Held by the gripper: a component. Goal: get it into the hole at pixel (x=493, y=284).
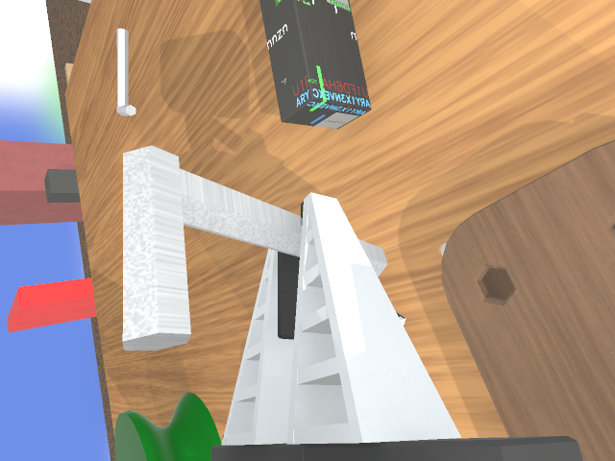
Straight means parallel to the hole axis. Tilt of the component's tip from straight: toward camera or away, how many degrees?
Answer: Away, 15°
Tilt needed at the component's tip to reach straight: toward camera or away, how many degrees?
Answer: Toward, 15°
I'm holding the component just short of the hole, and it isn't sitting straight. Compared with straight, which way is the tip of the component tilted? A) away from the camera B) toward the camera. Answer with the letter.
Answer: A
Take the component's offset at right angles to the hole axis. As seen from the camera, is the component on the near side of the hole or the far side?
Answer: far
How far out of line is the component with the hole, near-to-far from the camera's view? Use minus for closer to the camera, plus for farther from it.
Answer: +21.5 mm
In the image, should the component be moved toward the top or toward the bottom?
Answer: Bottom
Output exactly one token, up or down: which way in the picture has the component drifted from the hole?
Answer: up
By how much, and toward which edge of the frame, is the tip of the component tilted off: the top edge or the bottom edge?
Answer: 13° toward the bottom edge
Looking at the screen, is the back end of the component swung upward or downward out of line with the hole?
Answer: upward
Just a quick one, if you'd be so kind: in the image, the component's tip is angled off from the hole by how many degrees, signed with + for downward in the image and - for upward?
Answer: +13°
